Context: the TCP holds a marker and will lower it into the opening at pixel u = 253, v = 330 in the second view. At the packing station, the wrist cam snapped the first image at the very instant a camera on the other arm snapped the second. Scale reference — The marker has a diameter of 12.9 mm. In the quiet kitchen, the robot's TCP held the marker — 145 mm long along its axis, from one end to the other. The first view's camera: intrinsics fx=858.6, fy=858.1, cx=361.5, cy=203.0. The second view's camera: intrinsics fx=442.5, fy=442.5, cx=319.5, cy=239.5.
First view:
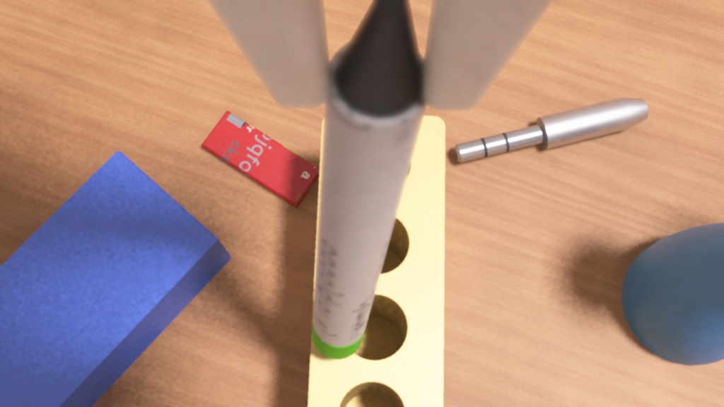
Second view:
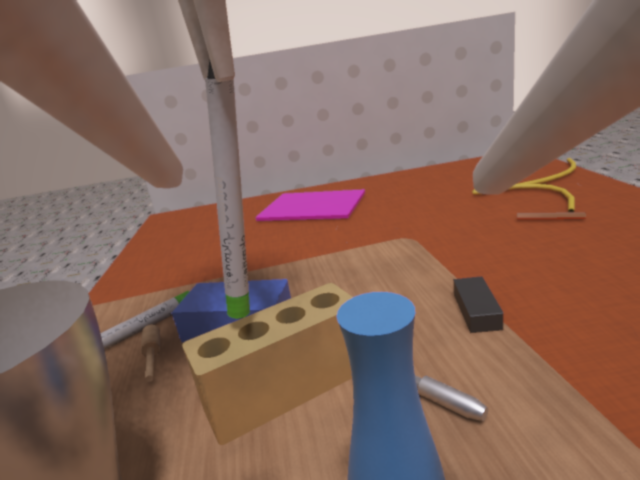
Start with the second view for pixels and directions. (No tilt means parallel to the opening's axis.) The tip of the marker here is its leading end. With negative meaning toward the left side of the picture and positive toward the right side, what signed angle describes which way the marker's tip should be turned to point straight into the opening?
+8°

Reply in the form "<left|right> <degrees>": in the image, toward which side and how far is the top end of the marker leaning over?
right 8

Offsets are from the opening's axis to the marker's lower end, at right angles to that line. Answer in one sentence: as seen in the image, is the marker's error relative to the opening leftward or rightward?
Its error is leftward.

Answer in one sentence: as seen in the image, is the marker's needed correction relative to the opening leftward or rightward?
Its needed correction is rightward.

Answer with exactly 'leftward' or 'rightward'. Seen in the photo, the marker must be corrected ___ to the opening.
rightward

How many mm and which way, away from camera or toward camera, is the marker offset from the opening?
8.5 mm away from the camera.

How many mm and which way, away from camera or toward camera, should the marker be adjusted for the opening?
8.5 mm toward the camera.
